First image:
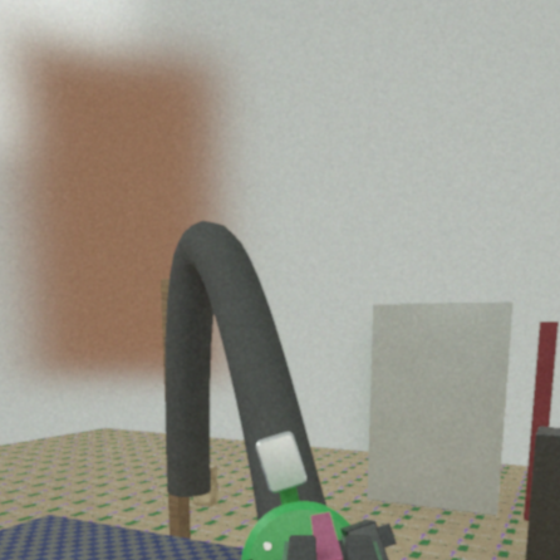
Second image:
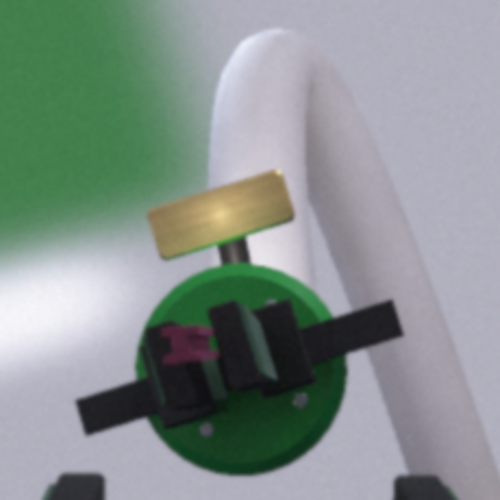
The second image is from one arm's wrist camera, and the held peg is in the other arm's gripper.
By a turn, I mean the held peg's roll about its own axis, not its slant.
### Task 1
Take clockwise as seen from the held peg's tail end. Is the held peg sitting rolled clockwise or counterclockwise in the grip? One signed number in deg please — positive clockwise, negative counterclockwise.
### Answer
-11
